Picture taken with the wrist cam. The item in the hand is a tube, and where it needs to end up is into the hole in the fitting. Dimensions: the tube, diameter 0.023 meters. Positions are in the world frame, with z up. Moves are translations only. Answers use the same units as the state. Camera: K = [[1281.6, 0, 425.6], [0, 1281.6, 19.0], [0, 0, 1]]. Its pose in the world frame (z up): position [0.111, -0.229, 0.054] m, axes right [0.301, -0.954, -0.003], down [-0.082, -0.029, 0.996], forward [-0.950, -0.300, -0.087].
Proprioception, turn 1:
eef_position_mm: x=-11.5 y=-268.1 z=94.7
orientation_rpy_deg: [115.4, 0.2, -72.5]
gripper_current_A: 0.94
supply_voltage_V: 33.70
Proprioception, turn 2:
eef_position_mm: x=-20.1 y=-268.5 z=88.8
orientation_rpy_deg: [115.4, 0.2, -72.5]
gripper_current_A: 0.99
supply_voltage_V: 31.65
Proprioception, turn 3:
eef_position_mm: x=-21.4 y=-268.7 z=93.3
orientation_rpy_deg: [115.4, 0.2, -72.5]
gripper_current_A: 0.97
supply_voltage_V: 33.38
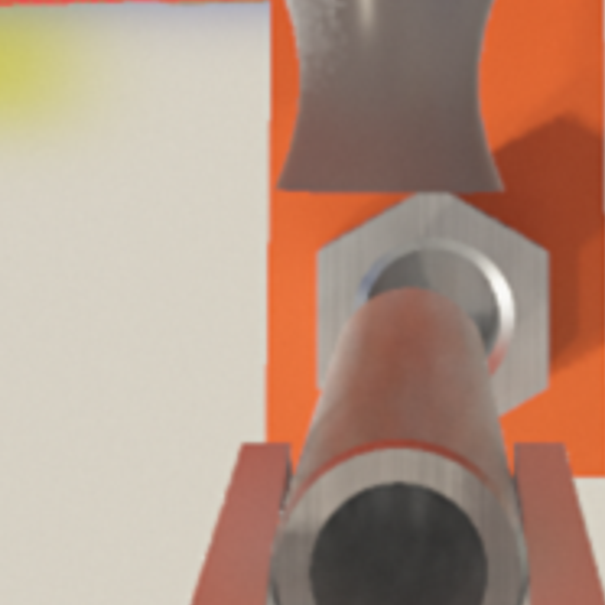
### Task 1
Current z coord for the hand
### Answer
93.3 mm
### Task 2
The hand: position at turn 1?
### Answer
x=-11.5 y=-268.1 z=94.7
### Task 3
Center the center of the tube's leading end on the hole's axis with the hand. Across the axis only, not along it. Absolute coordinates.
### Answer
x=-20.3 y=-272.3 z=90.1
